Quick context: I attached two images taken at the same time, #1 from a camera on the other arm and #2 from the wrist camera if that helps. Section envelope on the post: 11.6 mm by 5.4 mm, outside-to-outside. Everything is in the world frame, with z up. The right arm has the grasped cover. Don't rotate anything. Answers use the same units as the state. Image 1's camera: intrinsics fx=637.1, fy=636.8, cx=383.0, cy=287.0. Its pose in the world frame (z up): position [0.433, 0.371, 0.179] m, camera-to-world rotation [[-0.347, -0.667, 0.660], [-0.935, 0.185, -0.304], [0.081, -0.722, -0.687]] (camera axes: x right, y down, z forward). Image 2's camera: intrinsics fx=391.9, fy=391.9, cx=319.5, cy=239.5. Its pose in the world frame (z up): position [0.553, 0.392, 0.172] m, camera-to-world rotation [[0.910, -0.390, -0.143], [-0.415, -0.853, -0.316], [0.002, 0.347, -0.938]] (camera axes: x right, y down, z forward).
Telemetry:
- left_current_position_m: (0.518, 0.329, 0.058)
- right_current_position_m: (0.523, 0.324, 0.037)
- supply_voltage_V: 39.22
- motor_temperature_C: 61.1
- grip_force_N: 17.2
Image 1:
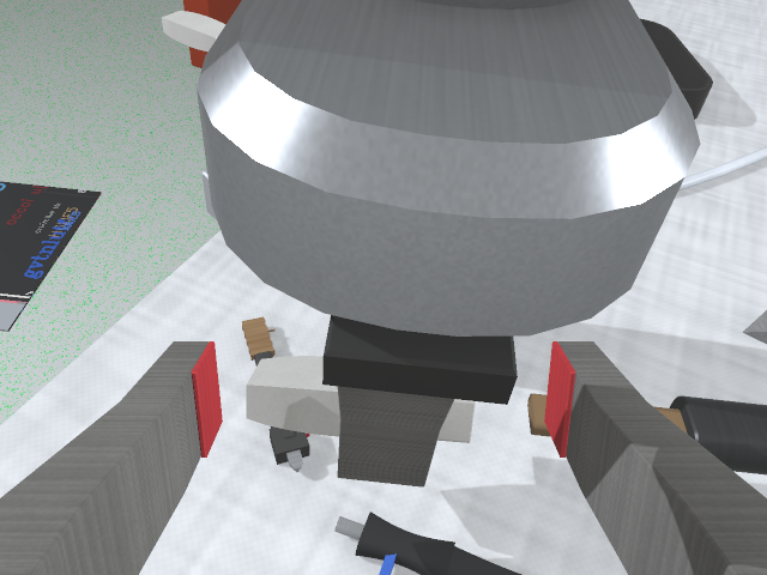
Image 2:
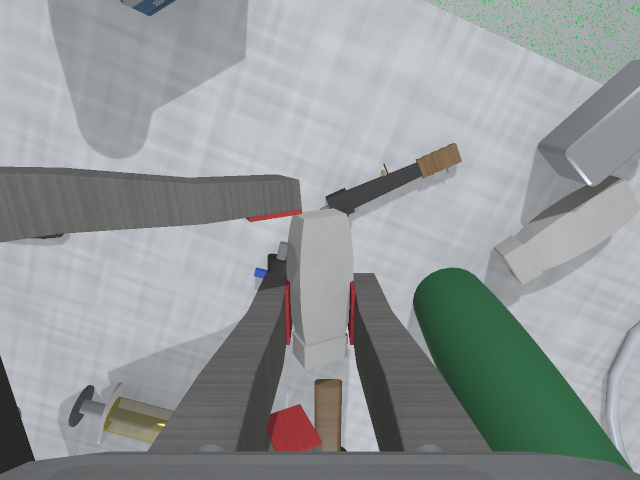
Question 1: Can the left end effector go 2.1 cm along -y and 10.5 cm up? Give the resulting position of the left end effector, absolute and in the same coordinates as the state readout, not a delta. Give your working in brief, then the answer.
Now at (0.518, 0.329, 0.058)
Move by (0.000, -0.021, 0.105)
x: 0.518 + 0.000 = 0.518
y: 0.329 - 0.021 = 0.308
z: 0.058 + 0.105 = 0.163
Answer: (0.518, 0.308, 0.163)
